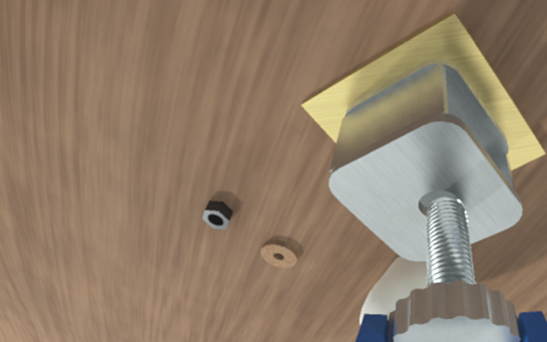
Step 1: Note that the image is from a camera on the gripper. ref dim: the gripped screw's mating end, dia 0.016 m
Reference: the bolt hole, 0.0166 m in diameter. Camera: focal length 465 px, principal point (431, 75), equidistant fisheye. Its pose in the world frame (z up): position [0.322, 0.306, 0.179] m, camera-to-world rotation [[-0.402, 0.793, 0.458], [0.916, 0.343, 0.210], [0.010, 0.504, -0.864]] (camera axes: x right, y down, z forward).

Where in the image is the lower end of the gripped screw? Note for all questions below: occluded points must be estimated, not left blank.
(446, 211)
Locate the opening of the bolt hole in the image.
(439, 205)
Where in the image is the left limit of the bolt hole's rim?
(418, 205)
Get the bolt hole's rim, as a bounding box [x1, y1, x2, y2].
[418, 190, 459, 218]
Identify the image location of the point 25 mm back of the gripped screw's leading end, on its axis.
(449, 252)
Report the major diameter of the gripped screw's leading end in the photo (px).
36 px
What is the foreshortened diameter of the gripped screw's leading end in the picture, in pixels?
29 px
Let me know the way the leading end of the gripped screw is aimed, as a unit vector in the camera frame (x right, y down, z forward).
[0.00, -0.34, 0.94]
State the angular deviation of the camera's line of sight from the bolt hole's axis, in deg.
46.2 degrees
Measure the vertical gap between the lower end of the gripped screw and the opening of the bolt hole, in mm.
1 mm
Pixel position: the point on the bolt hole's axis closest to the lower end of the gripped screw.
(439, 207)
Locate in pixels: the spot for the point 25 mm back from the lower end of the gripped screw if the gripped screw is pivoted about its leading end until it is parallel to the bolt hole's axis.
(449, 260)
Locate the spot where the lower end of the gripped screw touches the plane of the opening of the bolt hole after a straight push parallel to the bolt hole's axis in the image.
(446, 208)
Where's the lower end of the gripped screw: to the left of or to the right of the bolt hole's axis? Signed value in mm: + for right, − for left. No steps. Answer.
3
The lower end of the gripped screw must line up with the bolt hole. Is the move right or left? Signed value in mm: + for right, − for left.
-3
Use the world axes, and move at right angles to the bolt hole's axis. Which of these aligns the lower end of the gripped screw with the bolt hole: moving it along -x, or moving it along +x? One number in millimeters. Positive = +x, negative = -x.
-1
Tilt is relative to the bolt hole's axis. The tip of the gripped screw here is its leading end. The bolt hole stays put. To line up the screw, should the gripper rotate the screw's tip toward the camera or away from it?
Rotate the tip 10.6° toward the camera.
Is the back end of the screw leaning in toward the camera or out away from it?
toward
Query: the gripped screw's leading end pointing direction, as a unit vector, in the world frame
[0.17, 0.08, -0.98]
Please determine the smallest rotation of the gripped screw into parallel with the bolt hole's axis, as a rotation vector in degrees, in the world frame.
[-5, 10, 0]
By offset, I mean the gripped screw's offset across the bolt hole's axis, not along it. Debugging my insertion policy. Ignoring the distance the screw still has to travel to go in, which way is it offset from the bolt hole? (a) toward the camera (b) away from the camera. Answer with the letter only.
b
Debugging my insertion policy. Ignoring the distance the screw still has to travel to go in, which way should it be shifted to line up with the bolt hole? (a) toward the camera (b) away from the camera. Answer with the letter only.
a
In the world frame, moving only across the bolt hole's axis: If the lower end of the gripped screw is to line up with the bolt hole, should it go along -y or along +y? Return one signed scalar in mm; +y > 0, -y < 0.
-4
